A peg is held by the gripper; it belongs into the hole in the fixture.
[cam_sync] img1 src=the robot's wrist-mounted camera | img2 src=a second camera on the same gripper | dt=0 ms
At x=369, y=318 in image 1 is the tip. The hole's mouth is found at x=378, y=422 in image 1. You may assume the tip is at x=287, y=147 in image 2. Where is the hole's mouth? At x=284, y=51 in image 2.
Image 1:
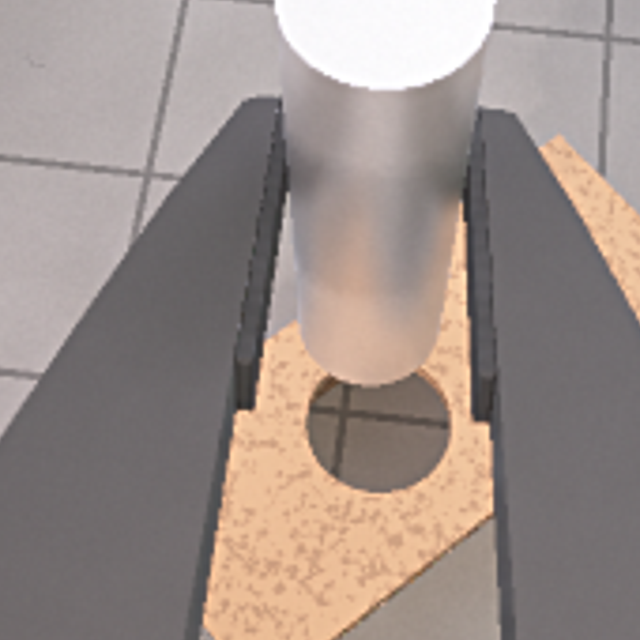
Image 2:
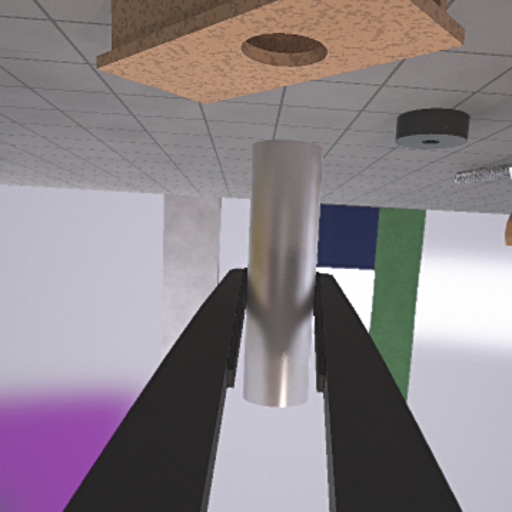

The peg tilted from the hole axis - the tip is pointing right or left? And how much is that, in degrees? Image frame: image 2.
0°

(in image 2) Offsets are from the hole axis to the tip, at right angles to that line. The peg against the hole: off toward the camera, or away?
away

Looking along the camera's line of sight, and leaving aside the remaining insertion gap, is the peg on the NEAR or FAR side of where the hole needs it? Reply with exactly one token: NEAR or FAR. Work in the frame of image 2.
FAR

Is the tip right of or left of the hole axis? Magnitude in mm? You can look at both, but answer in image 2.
Right, 2.0 mm

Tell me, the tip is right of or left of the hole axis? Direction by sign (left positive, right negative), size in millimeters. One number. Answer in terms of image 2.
-2.0
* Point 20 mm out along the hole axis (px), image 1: x=384, y=363
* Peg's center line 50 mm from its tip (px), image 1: x=381, y=76
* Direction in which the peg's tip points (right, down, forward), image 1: [-0.01, 0.42, 0.91]
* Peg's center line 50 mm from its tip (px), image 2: x=277, y=356
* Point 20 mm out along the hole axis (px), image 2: x=279, y=148
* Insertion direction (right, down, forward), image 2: [0.05, -0.98, -0.18]
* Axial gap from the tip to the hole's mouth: 18.5 mm
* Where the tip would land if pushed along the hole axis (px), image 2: x=292, y=62
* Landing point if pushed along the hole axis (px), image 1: x=366, y=376
